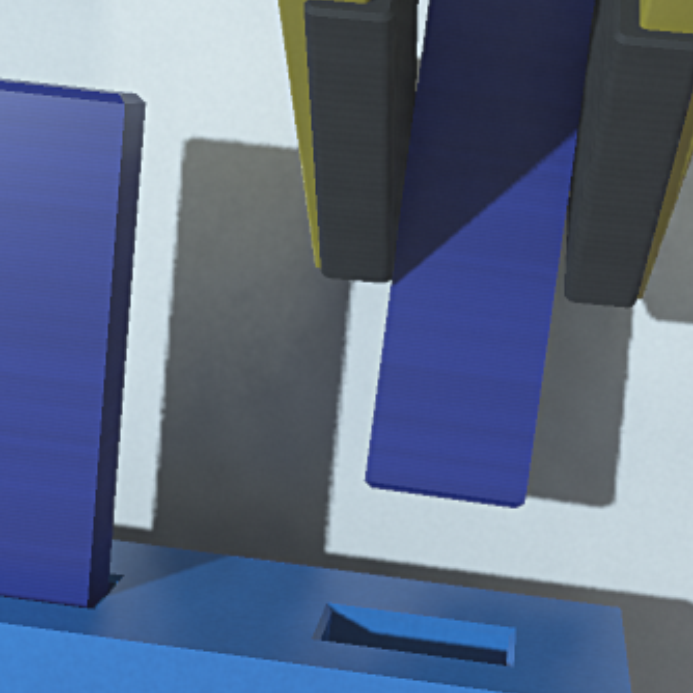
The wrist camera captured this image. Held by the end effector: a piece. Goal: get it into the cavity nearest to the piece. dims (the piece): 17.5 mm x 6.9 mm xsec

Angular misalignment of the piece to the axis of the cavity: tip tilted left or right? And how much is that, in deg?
Left, 1 degree
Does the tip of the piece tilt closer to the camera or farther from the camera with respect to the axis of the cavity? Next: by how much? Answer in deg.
Closer, 4 degrees
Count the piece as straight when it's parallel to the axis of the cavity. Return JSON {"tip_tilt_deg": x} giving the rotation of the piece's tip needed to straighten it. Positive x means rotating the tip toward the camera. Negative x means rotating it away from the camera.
{"tip_tilt_deg": -4}
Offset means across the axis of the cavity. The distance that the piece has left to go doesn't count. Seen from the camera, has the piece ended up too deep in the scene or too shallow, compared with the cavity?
Too deep
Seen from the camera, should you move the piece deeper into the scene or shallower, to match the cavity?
Shallower
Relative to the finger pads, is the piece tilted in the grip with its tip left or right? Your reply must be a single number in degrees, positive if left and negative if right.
2
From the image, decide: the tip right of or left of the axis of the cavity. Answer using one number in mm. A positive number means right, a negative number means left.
1
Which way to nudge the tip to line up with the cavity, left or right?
Left
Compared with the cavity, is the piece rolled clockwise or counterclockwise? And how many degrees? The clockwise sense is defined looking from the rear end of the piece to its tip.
Counterclockwise, 2 degrees
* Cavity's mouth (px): (416, 633)
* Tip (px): (444, 492)
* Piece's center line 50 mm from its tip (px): (506, 41)
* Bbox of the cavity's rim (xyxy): [319, 605, 509, 663]
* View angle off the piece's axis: 77 degrees
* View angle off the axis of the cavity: 67 degrees
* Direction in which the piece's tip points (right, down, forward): [-0.13, 0.99, 0.06]
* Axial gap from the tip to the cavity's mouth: 10 mm
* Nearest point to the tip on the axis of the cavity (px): (427, 535)
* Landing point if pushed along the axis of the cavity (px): (434, 581)
